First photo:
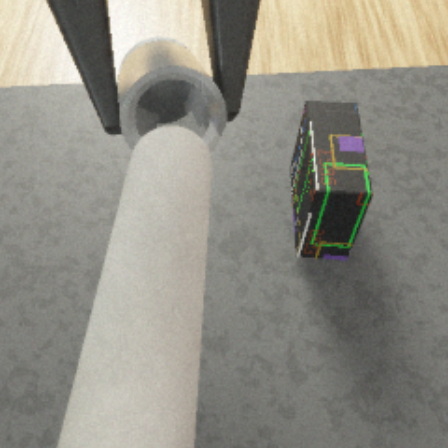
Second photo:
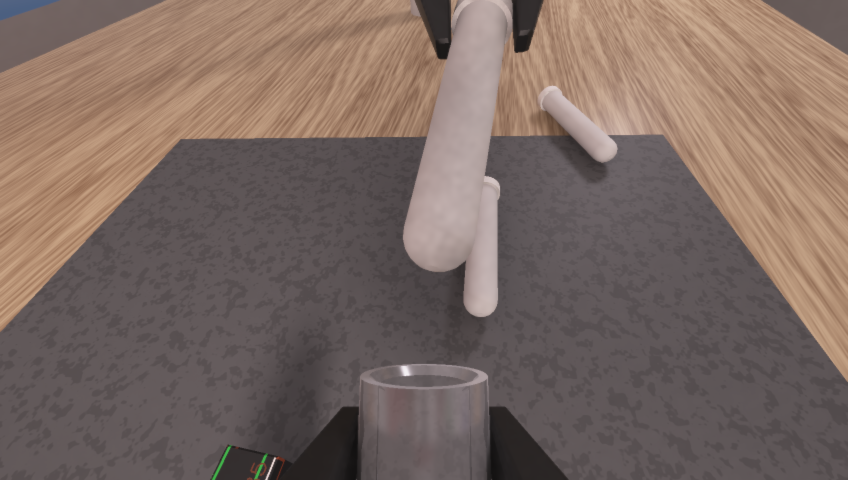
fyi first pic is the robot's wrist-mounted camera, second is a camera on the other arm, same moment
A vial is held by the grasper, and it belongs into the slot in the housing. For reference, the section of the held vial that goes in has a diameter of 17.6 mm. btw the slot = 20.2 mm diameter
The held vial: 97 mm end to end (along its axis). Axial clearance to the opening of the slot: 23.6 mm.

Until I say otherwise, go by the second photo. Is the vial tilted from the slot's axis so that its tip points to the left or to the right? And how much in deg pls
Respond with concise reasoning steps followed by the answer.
Tip at [432, 268]
50 mm back along its center line: [463, 113]
If it were straight, that would be at [431, 78]
The difference has a component of 34.8 px to the right
At about 3.58 px/mm, that's 34.8 / 3.58 = 9.7 mm
Its tail end leans asin(9.7 / 50) = 11° that way, so its tip points to the left
So: left, 11°
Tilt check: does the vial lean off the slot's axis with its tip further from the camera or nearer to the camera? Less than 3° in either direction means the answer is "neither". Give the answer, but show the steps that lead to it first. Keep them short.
If it were straight, the vial would be seen about 96° from end-on
It's seen about 111° from end-on
Its tail end leans 111 - 96 = 15° further from the camera, so its tip points nearer to the camera
So: nearer
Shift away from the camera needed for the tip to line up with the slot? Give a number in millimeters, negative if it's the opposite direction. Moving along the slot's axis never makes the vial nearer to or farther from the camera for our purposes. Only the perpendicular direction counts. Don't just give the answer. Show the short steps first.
The second photo: tip at [432, 268], slot at [423, 374]
The first photo: tip at [174, 144], slot at [173, 118]
Let g be the gap along the axis, d the offset away from the second photo's camera, and s the offset to the right in the second photo
s ≈ 1.9 mm
In the second photo it looks 23.1 mm out along the axis: 0.98 g + 0.18 d = 23.1
In the first photo it looks 5.7 mm out along the axis: 0.28 g + 0.93 d - 0.24 s = 5.7
Solving: g = 23.7 mm, d = -0.5 mm
So: +0.5
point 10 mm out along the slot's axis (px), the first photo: [177, 129]
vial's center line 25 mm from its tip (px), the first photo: [163, 214]
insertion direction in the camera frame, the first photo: [-0.01, -0.31, 0.95]
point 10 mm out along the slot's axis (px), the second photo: [423, 328]
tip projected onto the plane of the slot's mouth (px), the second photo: [432, 374]
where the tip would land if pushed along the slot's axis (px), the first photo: [165, 117]
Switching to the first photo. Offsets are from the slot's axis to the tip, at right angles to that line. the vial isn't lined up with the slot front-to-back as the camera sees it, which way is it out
forward, toward the camera
